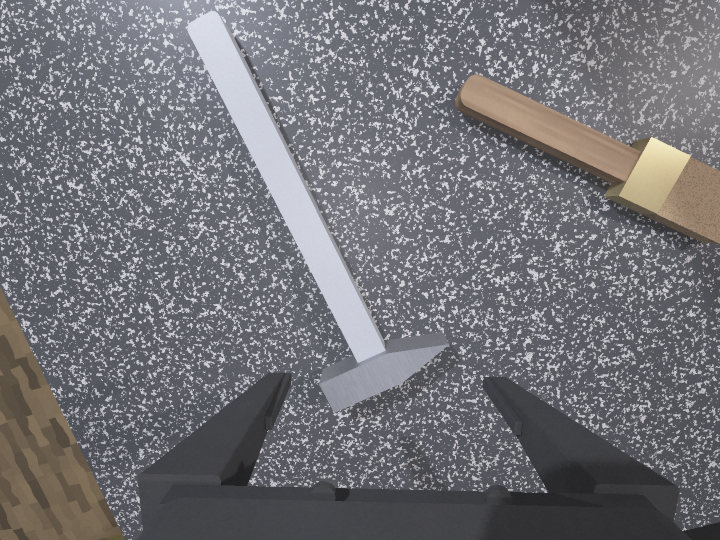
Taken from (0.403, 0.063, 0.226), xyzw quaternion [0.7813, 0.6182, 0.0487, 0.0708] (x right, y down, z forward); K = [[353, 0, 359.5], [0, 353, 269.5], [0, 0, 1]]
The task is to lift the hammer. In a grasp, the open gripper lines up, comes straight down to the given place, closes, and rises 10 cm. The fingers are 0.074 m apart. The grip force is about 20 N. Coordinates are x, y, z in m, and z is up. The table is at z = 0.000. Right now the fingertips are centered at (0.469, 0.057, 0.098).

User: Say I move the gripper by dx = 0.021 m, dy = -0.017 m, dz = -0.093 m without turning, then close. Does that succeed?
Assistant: No.

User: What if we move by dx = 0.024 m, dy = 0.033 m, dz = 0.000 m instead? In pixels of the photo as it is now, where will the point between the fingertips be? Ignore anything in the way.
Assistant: (482, 417)

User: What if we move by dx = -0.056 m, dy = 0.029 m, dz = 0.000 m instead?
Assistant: (431, 219)
